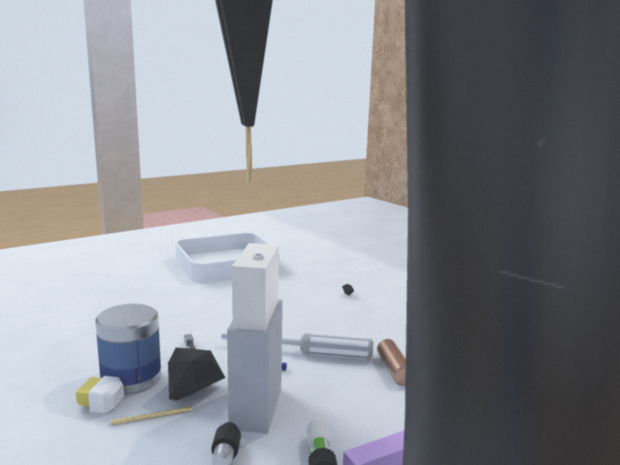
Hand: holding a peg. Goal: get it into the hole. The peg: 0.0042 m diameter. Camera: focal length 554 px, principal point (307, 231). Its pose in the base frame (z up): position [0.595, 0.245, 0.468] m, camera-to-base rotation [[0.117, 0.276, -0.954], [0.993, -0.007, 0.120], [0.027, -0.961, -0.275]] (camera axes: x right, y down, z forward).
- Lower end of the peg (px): (249, 181)
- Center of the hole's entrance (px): (258, 254)
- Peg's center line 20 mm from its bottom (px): (249, 153)
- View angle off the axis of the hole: 72°
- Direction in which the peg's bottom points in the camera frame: [0.00, 0.97, 0.22]
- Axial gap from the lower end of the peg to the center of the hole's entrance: 54.0 mm
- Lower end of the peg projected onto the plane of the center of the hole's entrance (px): (249, 252)

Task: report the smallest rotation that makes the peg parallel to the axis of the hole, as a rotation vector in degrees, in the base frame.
[-1, 3, 0]

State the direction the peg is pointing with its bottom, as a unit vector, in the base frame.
[0.06, 0.02, -1.00]

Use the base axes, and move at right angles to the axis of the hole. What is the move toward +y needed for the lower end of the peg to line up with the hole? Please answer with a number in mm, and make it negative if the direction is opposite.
6.1

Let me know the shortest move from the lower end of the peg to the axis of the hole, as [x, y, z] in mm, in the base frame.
[5.0, 6.1, 0.0]

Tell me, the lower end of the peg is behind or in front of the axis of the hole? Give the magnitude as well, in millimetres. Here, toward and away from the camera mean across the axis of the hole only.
Unclear from this view: somewhere between 1.0 mm behind and 11.0 mm behind. A closer look or another angle would help.

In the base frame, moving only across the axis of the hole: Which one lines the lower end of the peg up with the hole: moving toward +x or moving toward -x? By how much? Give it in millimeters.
Unclear from this view: somewhere between 0.0 mm and 11.0 mm +x. I'd look again from closer, or from another side.
